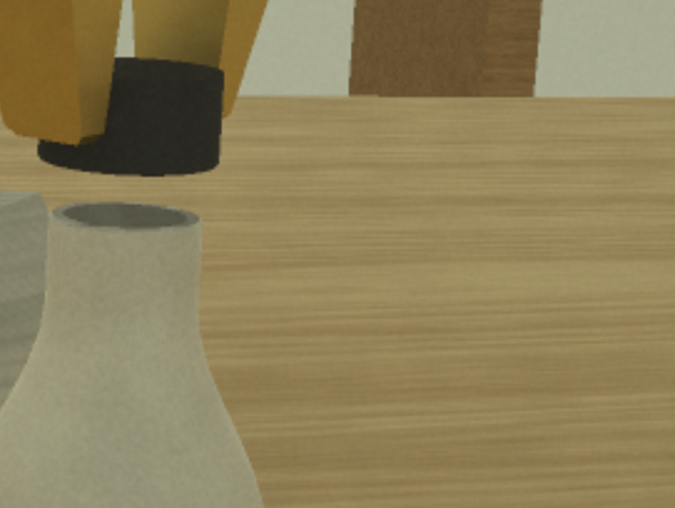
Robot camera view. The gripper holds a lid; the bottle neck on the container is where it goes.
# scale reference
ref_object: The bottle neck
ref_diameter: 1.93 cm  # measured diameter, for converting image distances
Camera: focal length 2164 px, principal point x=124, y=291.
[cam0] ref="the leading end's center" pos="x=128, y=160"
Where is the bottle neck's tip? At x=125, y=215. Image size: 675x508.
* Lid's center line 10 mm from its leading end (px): x=132, y=80
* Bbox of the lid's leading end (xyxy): [37, 145, 218, 176]
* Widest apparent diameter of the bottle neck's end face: 154 px
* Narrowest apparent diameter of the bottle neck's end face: 29 px
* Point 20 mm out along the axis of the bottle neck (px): x=133, y=55
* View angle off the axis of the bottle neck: 79 deg
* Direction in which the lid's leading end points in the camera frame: [-0.05, 0.97, 0.22]
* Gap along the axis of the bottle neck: 7 mm
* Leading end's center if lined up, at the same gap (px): x=128, y=160
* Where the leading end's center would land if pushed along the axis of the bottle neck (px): x=125, y=215
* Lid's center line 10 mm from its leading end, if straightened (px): x=132, y=80
